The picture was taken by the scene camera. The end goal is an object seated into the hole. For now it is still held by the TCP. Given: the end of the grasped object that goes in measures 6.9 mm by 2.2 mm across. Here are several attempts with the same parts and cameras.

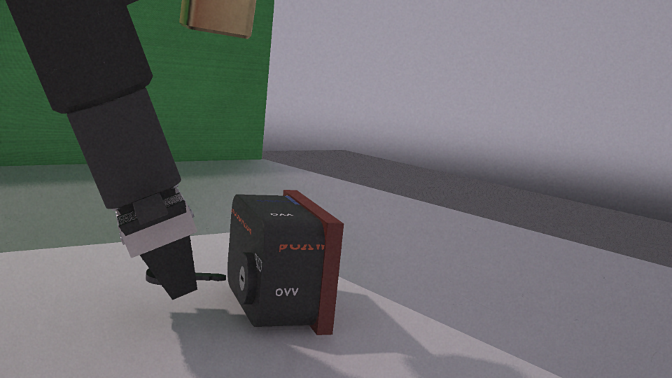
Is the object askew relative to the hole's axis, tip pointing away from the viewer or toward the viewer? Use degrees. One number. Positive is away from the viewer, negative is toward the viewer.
-8
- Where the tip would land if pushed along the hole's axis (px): [241, 277]

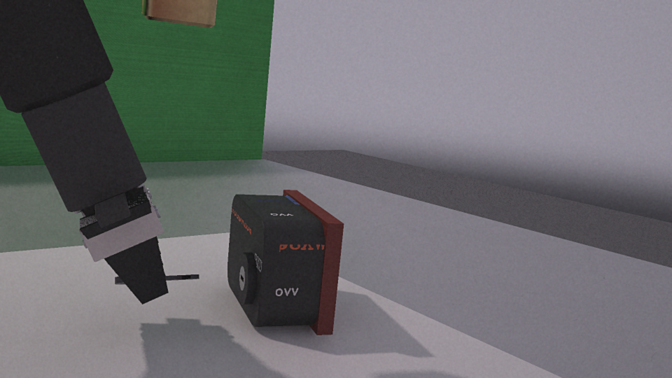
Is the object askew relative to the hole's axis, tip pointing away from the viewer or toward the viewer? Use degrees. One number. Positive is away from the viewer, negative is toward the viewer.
-2
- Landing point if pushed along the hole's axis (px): [245, 276]

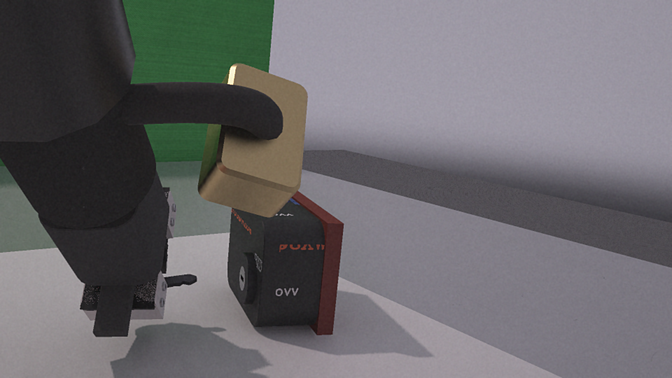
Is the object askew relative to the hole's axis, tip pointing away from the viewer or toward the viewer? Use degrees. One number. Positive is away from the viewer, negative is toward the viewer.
2
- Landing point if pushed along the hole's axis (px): [241, 278]

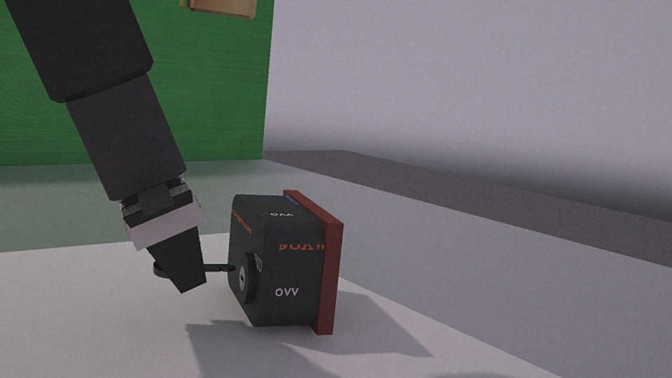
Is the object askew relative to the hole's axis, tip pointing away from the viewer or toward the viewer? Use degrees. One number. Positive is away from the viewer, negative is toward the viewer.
0
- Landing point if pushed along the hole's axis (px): [246, 268]

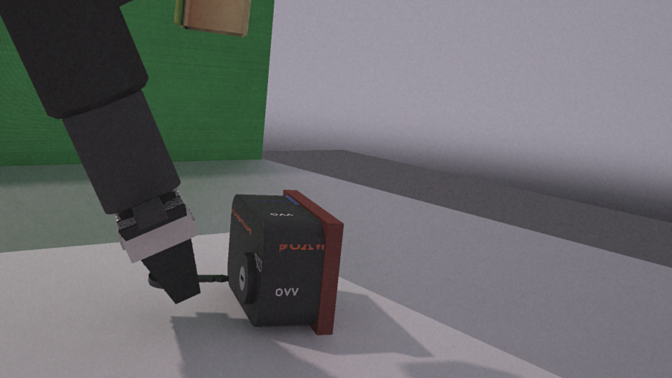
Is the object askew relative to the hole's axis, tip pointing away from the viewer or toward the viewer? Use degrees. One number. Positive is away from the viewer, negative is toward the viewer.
0
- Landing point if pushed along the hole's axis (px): [242, 278]

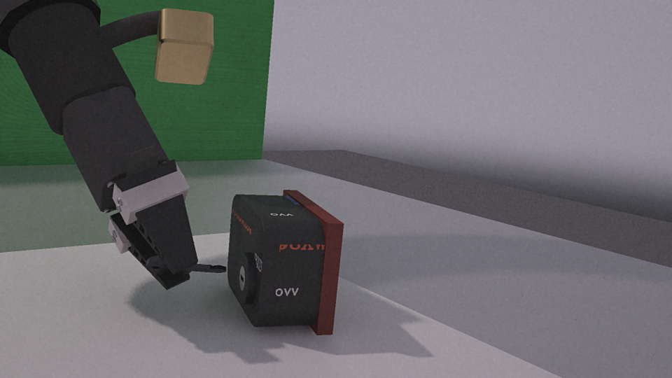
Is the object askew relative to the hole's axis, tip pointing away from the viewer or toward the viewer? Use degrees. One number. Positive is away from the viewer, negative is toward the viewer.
-3
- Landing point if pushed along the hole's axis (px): [240, 269]

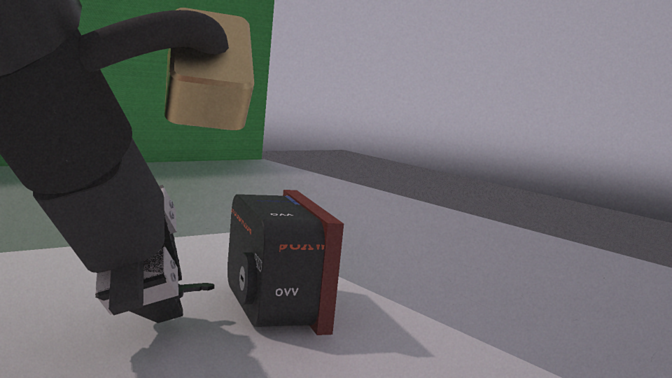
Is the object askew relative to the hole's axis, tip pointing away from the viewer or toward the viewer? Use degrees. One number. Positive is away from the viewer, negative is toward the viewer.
11
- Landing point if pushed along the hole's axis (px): [238, 285]

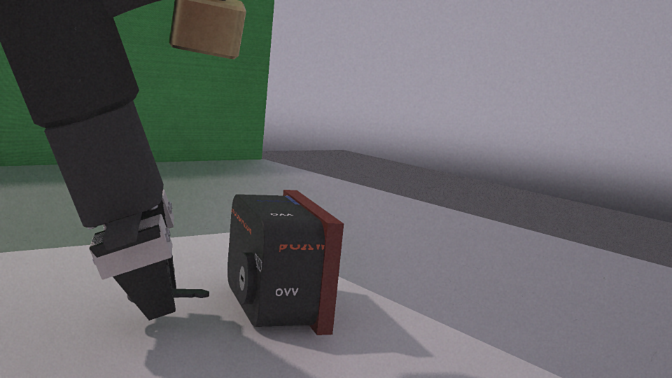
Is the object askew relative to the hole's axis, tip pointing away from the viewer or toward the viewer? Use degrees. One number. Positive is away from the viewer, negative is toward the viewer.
-1
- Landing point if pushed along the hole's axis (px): [241, 293]
